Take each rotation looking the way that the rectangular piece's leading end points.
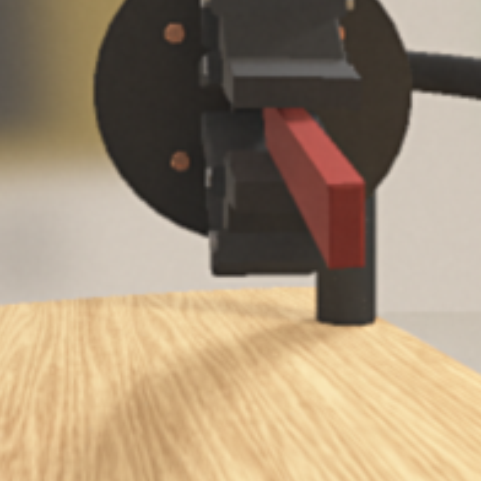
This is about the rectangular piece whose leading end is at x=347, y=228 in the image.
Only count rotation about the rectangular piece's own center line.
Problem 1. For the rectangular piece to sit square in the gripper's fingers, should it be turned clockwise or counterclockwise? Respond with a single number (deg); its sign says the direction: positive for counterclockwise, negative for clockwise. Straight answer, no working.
4
